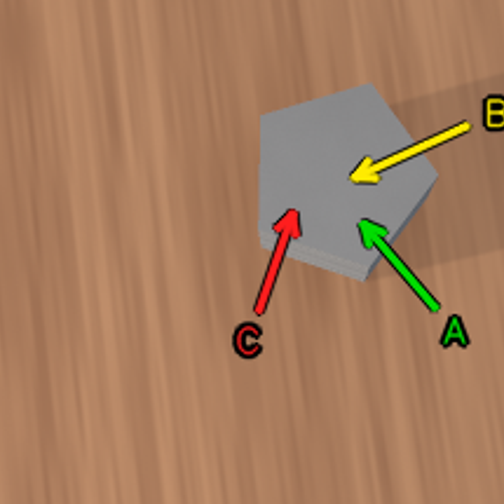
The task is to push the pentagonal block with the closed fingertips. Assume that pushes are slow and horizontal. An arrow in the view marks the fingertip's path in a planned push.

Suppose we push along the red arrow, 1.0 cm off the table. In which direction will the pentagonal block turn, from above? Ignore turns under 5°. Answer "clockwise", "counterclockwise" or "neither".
clockwise
